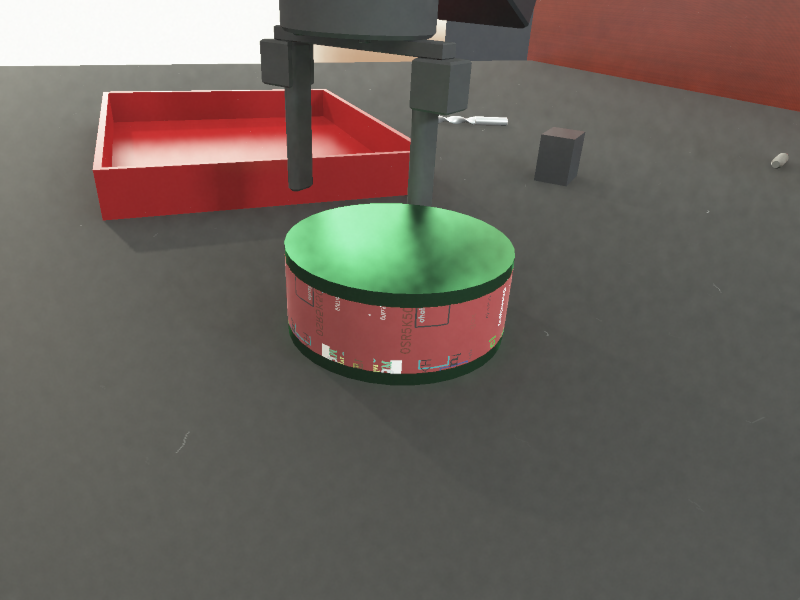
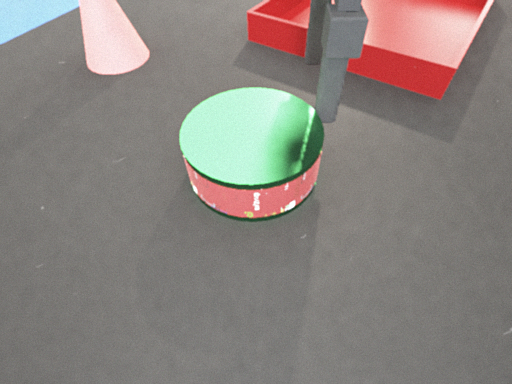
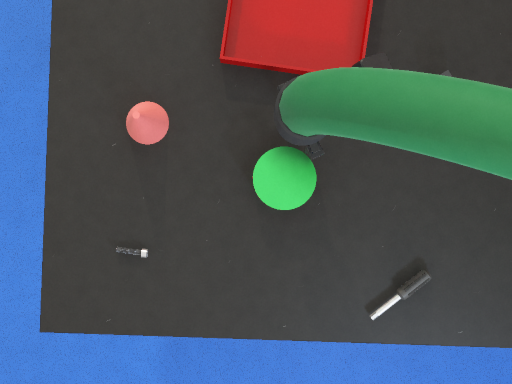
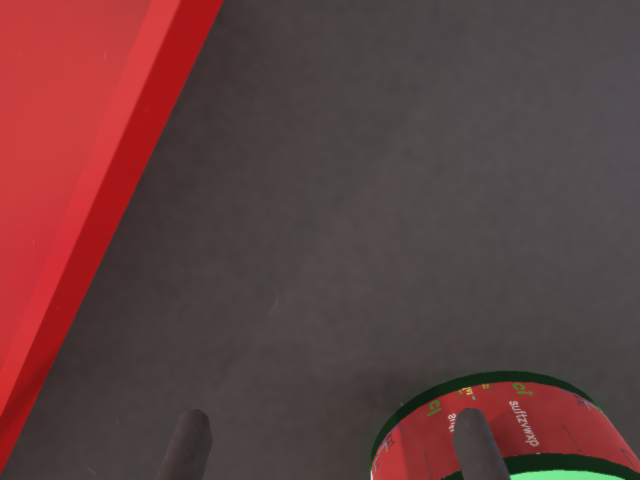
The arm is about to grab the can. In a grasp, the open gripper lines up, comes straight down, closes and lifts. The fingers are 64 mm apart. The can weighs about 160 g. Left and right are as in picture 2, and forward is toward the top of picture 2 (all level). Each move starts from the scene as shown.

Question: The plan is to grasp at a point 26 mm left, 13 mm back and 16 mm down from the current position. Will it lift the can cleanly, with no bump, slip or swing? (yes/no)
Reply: no

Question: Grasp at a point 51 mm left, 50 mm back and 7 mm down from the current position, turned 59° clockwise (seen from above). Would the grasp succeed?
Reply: No.
